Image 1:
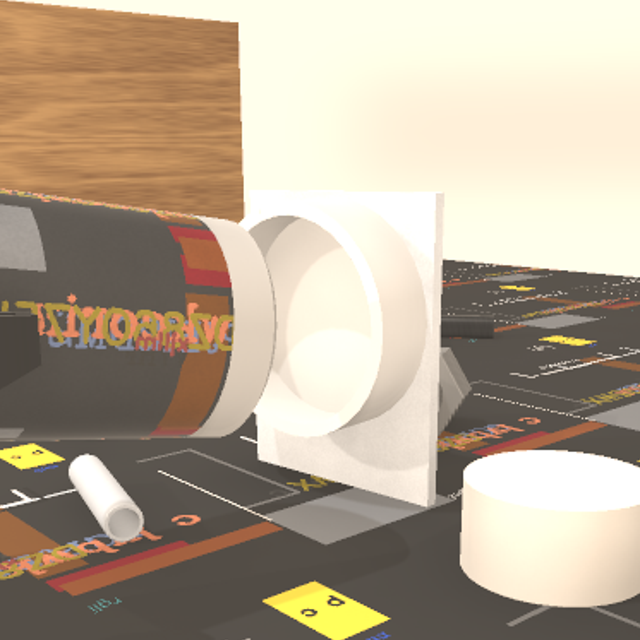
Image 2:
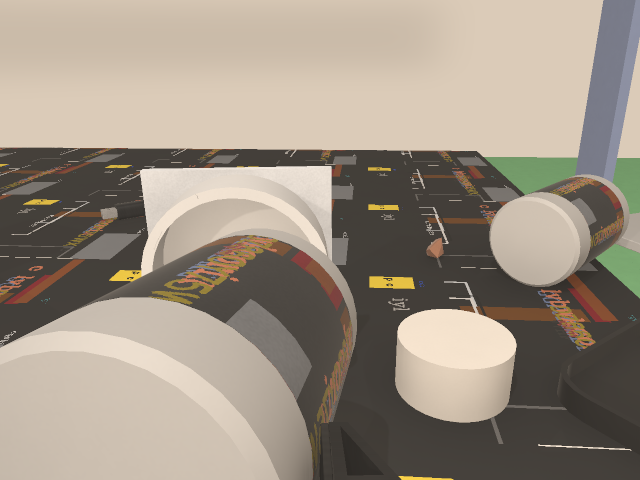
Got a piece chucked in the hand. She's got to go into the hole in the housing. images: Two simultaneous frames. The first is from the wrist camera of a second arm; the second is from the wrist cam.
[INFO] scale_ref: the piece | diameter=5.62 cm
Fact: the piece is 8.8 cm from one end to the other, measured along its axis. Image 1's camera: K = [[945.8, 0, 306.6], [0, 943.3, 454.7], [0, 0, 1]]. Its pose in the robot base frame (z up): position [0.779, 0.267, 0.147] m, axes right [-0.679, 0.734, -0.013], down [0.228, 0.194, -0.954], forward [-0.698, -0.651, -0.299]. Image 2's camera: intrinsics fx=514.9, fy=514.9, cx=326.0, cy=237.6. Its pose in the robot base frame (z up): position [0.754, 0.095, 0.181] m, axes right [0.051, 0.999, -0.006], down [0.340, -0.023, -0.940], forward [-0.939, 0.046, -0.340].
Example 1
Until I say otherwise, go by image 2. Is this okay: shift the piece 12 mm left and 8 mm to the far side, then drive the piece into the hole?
No. Tilt the piece's back end 14° right and 6° to the far side, pivoting on its leading end. Then make that move, and push it straight in.
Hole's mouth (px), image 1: x=290, y=322
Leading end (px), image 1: x=221, y=330
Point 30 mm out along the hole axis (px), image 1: x=216, y=336
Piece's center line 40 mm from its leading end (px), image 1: x=75, y=321
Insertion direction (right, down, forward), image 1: [0.68, -0.23, 0.70]
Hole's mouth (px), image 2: x=236, y=278
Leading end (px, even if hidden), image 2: x=266, y=317
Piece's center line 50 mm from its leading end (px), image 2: x=200, y=396
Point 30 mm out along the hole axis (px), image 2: x=226, y=316
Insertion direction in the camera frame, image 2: [-0.05, -0.34, 0.94]
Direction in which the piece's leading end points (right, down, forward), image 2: [0.16, -0.18, 0.97]
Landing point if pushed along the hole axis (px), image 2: x=272, y=266
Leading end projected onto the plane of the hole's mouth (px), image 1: x=324, y=311
